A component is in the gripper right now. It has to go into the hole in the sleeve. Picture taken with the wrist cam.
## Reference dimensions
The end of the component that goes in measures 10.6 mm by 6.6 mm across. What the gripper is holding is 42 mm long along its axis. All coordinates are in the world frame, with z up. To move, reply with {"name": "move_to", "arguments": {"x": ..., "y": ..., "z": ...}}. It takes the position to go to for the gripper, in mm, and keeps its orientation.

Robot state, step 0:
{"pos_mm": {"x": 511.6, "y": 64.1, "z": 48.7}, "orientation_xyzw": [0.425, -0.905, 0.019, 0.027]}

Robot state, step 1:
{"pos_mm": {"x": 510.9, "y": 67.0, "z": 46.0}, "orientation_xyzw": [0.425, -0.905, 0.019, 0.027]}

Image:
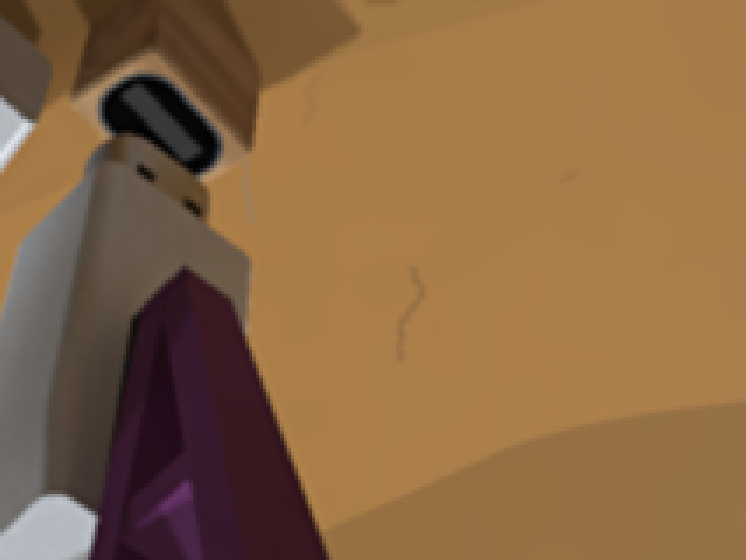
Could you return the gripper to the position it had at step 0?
{"name": "move_to", "arguments": {"x": 511.6, "y": 64.1, "z": 48.7}}
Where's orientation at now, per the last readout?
[0.425, -0.905, 0.019, 0.027]
